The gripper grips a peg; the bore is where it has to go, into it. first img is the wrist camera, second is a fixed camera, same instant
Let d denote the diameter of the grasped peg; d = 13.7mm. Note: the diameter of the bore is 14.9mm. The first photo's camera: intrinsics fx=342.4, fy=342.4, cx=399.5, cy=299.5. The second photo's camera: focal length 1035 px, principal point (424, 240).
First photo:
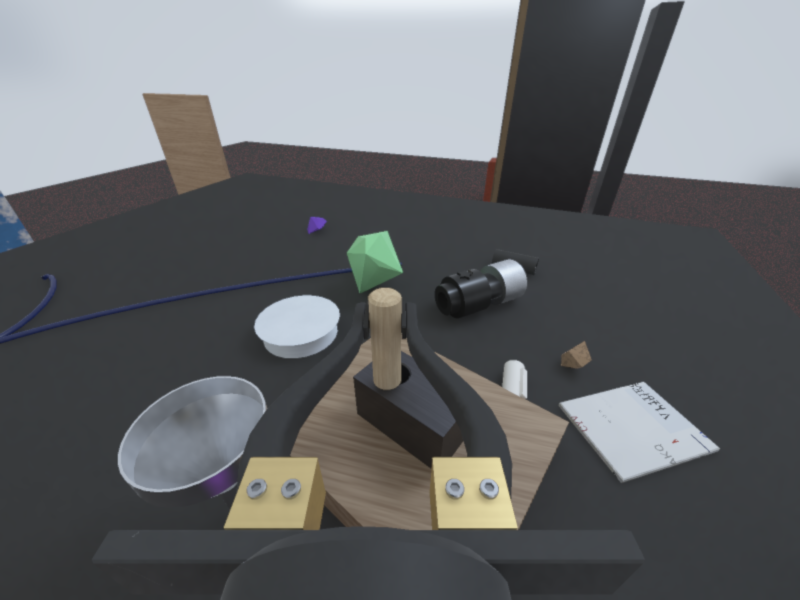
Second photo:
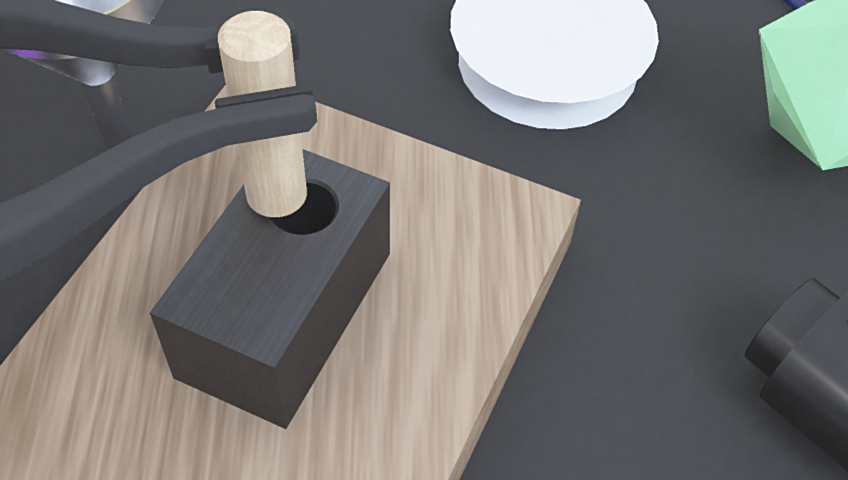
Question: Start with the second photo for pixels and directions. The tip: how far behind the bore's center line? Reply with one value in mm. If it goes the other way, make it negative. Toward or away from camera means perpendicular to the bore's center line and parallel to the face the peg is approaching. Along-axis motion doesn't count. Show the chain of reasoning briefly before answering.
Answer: The second photo: tip at (277, 196), bore at (303, 206)
The first photo: tip at (387, 380), bore at (395, 372)
Let g be the gap along the axis, d the offset away from the second photo's camera, and s the offset to the right in the second photo
s ≈ -5.7 mm
In the second photo it looks 2.8 mm out along the axis: 0.61 g + 0.79 d + 0.02 s = 2.8
In the first photo it looks -4.1 mm across the axis (right is positive): -1.0 d + 0.1 s = -4.1
Solving: g = 0.2 mm, d = 3.5 mm
So: +3.5
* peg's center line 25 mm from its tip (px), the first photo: (386, 342)
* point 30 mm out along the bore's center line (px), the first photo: (394, 326)
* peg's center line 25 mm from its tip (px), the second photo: (266, 123)
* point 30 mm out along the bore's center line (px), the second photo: (293, 117)
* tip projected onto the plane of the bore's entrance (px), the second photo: (277, 196)
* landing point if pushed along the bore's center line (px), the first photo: (387, 380)
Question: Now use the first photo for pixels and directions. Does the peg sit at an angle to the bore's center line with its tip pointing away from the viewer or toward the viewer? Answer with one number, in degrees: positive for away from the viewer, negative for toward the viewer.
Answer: 0
